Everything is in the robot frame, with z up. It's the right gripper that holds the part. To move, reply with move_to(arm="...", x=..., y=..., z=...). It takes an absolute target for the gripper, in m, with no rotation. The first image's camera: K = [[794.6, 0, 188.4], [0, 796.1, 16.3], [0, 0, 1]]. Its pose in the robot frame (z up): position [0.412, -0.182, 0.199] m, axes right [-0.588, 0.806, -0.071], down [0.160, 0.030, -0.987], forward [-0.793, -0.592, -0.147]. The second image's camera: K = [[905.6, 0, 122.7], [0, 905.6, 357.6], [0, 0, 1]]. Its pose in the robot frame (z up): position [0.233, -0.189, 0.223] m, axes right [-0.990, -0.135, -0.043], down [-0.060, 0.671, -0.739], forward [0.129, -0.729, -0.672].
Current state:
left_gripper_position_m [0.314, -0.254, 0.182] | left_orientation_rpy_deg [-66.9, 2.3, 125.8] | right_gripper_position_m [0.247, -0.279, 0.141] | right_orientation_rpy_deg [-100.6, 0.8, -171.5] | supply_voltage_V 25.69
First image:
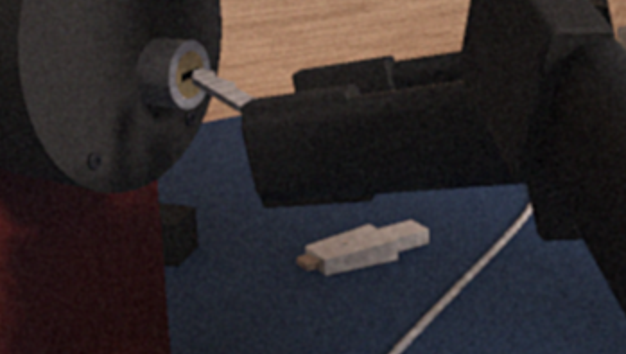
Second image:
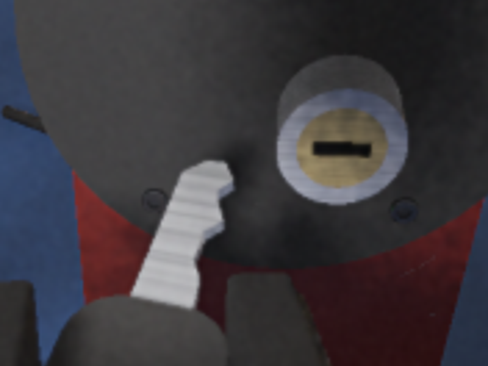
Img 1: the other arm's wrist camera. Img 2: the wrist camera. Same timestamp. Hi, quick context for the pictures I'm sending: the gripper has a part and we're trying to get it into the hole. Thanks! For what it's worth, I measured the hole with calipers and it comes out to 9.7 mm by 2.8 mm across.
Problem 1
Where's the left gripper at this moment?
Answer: [0.314, -0.254, 0.182]
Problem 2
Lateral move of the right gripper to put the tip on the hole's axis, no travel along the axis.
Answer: move_to(arm="right", x=0.227, y=-0.279, z=0.135)
